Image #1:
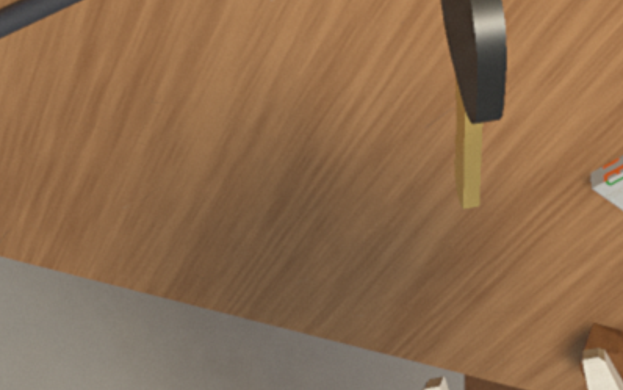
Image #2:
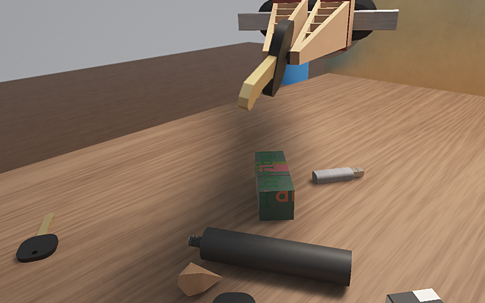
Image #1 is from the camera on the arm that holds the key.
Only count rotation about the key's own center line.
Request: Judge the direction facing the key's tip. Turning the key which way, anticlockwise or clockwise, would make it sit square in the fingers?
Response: Anticlockwise

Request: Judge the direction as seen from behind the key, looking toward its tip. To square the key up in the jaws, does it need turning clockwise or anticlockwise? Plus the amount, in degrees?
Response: 12° clockwise

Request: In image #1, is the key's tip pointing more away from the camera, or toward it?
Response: Away

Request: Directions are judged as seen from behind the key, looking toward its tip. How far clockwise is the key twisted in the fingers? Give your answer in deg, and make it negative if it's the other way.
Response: -12

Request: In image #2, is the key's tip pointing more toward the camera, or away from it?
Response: Toward
